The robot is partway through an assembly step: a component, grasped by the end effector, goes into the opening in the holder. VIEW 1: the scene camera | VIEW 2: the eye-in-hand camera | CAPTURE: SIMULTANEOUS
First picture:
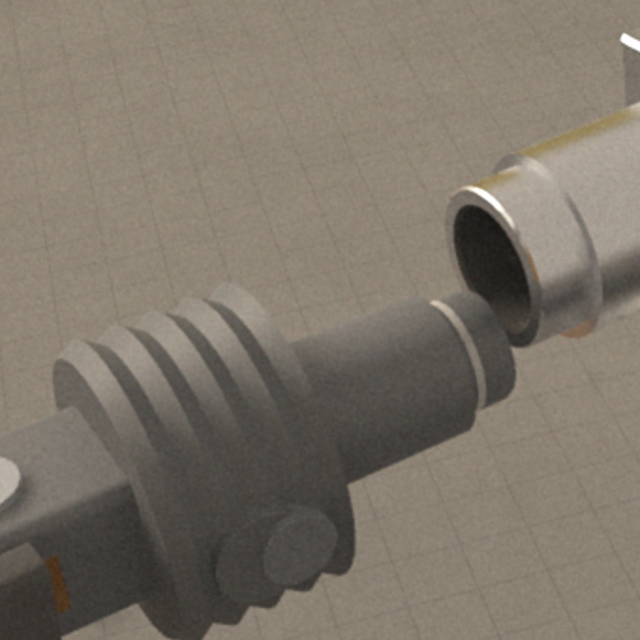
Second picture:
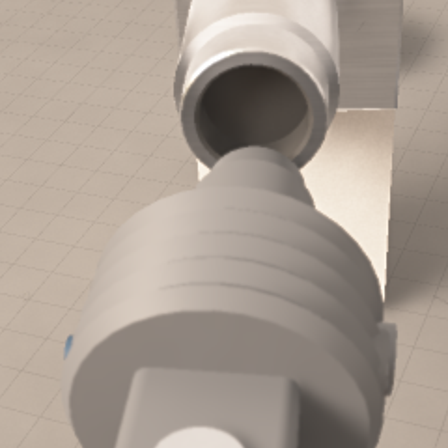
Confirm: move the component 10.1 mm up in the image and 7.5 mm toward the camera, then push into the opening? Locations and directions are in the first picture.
No. Swing the component's tail end 2 degrees toward the camera, pivoting on its tip. Then make that move, and push it straight in.
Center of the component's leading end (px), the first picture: (486, 343)
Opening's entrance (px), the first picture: (491, 269)
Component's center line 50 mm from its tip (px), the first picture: (187, 469)
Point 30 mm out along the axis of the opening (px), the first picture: (319, 343)
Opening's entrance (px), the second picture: (253, 120)
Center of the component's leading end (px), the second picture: (256, 188)
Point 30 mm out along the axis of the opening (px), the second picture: (243, 216)
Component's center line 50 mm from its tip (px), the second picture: (226, 373)
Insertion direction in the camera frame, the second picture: [0.08, -0.69, 0.72]
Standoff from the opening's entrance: 2.4 mm
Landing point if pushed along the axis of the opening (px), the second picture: (257, 181)
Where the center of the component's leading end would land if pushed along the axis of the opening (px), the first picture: (498, 337)
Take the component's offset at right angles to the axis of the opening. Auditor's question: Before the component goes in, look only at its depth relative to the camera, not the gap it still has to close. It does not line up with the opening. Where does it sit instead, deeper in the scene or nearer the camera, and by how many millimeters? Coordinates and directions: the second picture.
Deeper in the scene, 12.4 mm
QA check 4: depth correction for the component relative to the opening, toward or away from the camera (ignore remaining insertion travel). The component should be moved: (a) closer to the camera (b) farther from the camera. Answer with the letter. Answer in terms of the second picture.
a
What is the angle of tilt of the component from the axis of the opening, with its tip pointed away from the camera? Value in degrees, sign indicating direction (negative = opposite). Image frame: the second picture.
0
